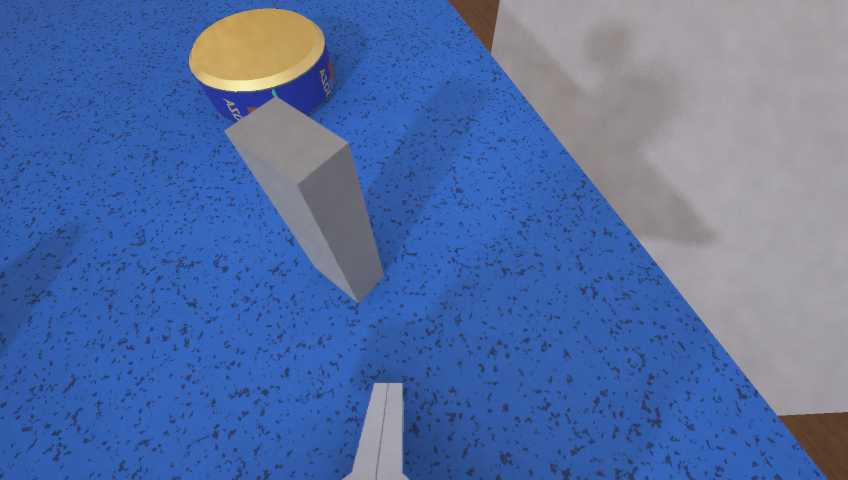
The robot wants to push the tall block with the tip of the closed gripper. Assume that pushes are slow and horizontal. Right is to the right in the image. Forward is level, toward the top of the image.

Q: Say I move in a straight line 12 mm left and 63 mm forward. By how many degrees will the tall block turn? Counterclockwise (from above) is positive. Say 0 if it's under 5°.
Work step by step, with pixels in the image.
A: The push goes from (389, 394) to (370, 260).
In the image, it goes mostly up.
The center of mass is at (326, 224). Projected to the push's height, it's at (347, 267).
The push's line passes right of the center of mass.
Pushing up, right of the center of mass, turns it counterclockwise.
Answer: 35

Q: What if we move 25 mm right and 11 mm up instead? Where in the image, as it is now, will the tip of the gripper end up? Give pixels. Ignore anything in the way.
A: (450, 391)

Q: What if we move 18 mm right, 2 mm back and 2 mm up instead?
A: (432, 400)
